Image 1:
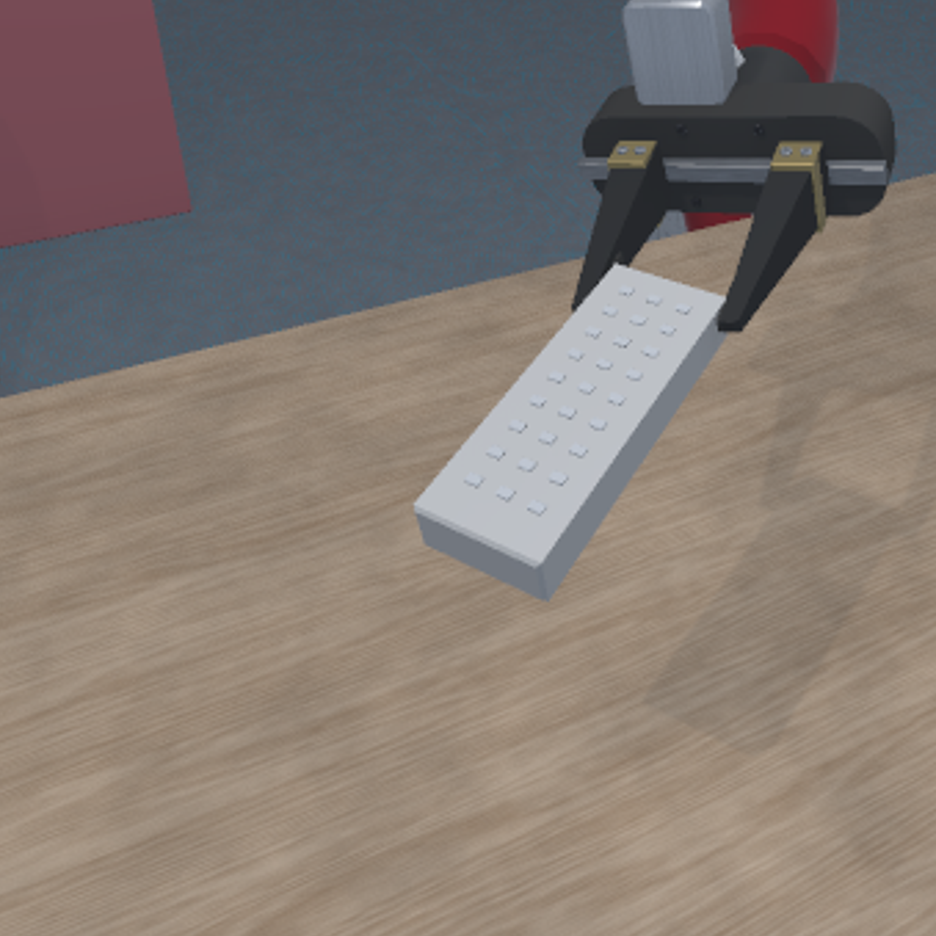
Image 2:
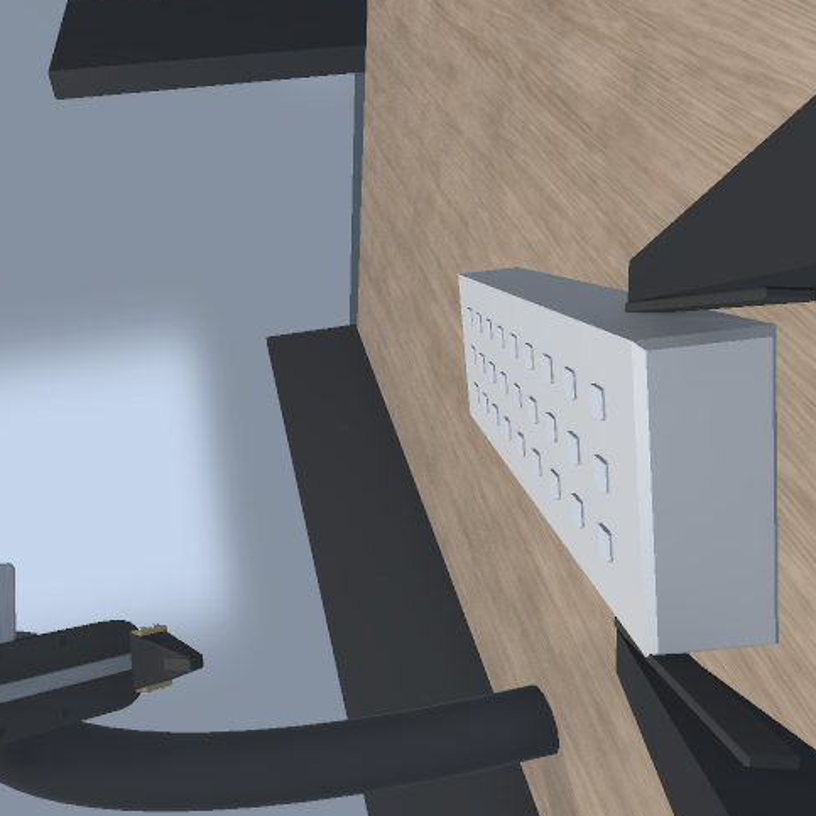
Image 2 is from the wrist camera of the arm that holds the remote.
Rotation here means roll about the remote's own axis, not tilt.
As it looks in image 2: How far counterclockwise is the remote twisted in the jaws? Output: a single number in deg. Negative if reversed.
9
